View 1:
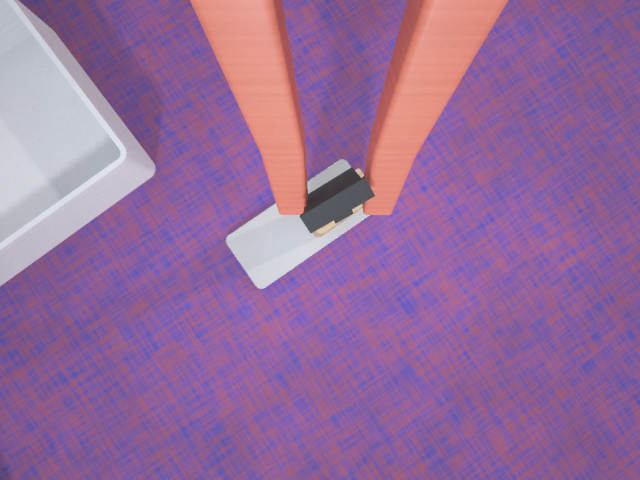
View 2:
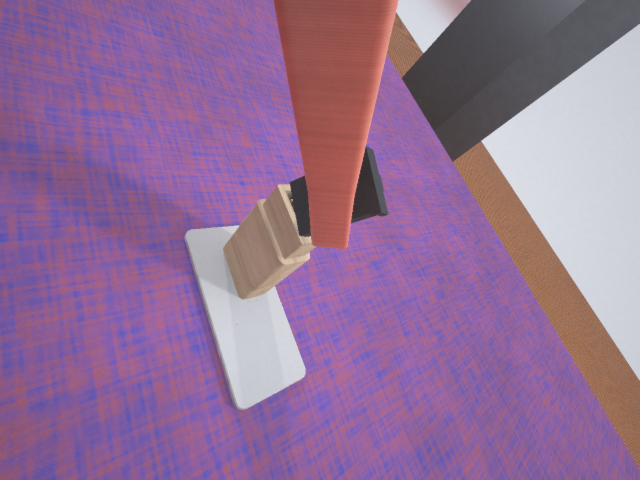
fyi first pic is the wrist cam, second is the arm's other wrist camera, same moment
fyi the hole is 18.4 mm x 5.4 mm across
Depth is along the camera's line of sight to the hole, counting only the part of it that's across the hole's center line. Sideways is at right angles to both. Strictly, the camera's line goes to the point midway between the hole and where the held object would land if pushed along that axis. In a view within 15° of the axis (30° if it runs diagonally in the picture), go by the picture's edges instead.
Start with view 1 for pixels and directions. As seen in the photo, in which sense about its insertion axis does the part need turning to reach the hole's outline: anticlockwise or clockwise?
anticlockwise

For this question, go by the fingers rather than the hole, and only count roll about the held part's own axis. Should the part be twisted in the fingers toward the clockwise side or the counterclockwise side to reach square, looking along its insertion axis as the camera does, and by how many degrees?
the clockwise side, 32 degrees

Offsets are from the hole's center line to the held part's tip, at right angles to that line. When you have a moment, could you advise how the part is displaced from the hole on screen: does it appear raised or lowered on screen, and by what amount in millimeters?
Raised, 2.7 mm

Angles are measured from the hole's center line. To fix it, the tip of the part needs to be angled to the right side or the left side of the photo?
It needs to be angled to the left side.

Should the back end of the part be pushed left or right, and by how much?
Right, 2°

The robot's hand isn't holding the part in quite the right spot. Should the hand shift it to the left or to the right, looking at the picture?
It should shift it to the right.

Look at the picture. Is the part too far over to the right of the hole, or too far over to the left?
left

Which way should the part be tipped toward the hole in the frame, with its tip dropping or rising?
dropping
